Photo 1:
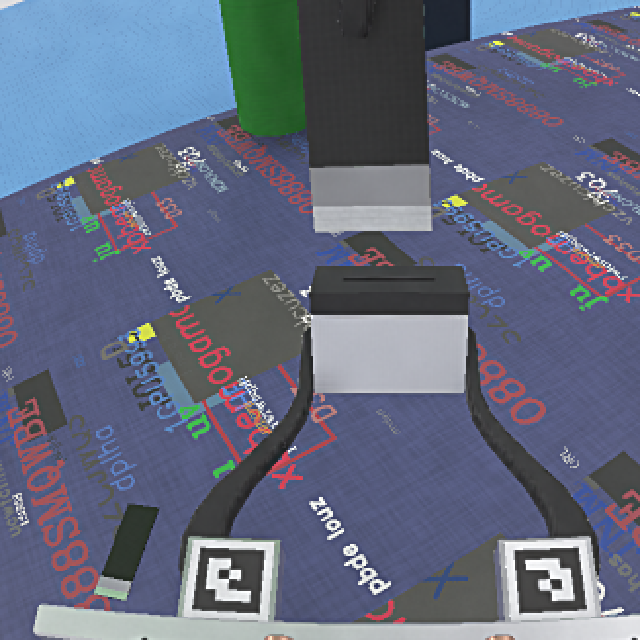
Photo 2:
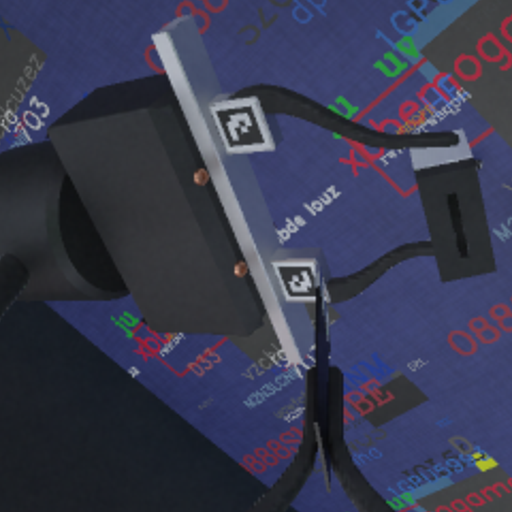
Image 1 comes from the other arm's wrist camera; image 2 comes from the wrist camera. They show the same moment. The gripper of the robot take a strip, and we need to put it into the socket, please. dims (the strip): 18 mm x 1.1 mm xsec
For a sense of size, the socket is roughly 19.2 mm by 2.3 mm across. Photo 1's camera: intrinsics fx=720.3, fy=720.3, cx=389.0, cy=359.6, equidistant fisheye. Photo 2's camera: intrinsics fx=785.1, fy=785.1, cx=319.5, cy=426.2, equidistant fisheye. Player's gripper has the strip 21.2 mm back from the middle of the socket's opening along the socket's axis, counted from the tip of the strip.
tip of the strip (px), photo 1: (372, 230)
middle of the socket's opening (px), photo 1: (389, 278)
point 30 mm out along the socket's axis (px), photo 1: (389, 135)
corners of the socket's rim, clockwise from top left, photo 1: (343, 276), (435, 276), (435, 280), (343, 280)
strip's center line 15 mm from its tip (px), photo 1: (367, 133)
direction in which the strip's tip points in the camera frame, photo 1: [0.05, 0.90, 0.44]
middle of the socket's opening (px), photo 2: (458, 227)
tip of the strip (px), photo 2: (322, 296)
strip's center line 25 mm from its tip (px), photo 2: (322, 360)
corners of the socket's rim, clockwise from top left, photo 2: (446, 195), (455, 193), (469, 256), (460, 258)
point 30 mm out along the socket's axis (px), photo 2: (475, 294)
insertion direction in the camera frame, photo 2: [0.01, -0.70, 0.71]
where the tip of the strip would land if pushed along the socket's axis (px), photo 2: (323, 249)
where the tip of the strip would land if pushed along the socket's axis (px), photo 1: (374, 353)
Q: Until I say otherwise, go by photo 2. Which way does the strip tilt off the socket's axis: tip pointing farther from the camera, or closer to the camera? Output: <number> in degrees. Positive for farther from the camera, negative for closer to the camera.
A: 3
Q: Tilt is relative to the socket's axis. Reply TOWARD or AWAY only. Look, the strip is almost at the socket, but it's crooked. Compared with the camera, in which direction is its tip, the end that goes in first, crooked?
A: AWAY
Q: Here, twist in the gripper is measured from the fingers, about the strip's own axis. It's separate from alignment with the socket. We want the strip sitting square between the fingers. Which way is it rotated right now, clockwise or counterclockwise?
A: Right now it's rotated counterclockwise, by 8°.
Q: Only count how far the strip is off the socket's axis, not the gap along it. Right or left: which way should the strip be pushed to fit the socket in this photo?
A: It should be pushed to the right.
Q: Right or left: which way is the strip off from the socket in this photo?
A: It's off to the left.
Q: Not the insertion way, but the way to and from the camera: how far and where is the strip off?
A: 2 mm too far from the camera
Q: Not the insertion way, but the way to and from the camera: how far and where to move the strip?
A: 2 mm closer to the camera
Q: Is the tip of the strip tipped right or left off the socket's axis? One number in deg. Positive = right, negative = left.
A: -1
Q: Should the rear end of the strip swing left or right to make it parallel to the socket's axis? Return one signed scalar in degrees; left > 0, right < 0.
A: 1
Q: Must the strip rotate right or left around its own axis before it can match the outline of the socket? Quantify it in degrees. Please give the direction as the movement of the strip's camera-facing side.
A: 8° left
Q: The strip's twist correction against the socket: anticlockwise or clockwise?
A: The twist correction is anticlockwise.
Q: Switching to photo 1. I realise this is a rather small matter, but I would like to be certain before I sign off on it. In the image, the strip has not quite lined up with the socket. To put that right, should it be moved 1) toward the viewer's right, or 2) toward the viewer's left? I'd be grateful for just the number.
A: 1
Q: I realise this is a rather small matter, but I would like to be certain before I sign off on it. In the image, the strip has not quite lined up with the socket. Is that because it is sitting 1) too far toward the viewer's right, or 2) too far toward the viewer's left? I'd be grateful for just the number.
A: 2
